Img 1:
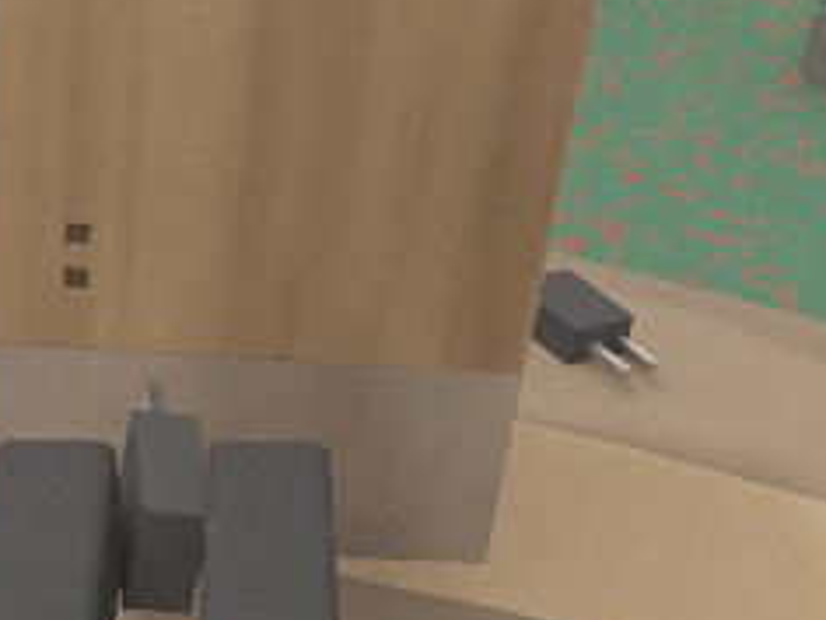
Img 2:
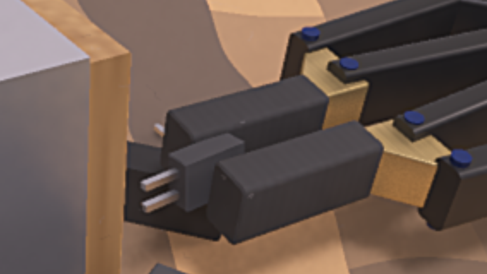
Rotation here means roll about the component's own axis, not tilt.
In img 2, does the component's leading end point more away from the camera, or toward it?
toward
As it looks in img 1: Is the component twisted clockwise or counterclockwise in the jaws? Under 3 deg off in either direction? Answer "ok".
clockwise
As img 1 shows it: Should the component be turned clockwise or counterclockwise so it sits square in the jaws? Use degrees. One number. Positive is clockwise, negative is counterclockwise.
-12
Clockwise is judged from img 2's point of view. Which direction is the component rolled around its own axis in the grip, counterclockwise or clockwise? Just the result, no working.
counterclockwise
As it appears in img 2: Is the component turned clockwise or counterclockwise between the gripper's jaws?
counterclockwise
